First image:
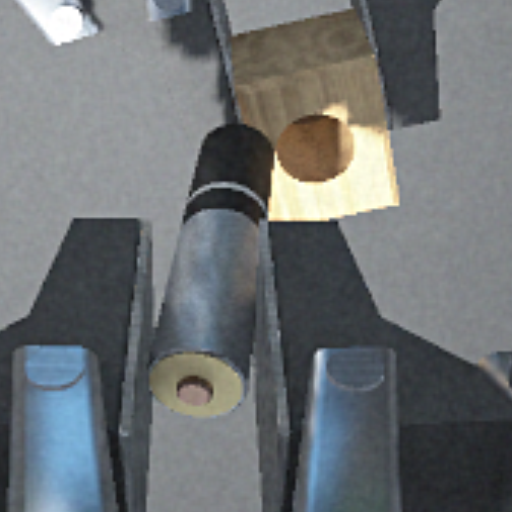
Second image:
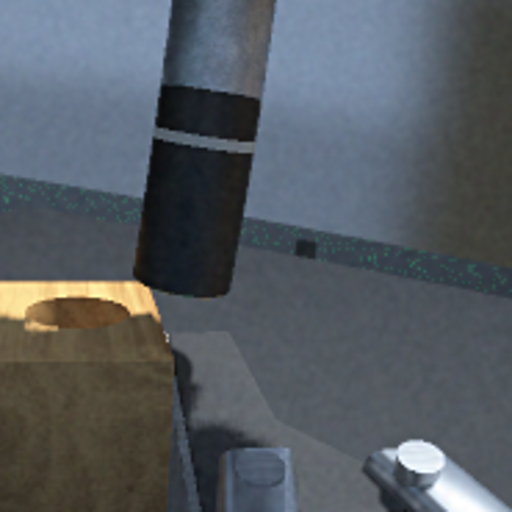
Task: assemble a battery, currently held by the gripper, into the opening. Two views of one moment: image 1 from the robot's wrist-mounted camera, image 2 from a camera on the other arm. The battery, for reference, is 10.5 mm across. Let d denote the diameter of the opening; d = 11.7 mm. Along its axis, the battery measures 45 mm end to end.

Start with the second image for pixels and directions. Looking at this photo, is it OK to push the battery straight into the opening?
Not yet. Swing the battery's back end 7.4° left, pivoting on its tip. Move the battery 11 mm left and 4 mm farther from the camera. Then slide it straight in.
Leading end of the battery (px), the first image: (237, 154)
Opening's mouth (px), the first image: (316, 149)
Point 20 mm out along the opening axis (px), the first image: (332, 227)
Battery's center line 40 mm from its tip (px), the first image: (200, 358)
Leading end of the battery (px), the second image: (180, 285)
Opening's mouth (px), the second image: (77, 311)
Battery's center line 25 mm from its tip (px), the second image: (217, 45)
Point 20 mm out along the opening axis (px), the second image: (77, 130)
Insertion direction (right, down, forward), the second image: [0.00, 0.97, 0.23]
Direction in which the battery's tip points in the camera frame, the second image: [-0.13, 0.97, 0.22]
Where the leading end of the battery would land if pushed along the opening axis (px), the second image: (179, 324)
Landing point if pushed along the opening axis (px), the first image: (236, 139)

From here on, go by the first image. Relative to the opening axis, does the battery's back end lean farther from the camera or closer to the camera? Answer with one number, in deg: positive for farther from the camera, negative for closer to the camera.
1.2

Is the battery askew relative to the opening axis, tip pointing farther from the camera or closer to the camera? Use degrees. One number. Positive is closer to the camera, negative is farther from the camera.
1.2
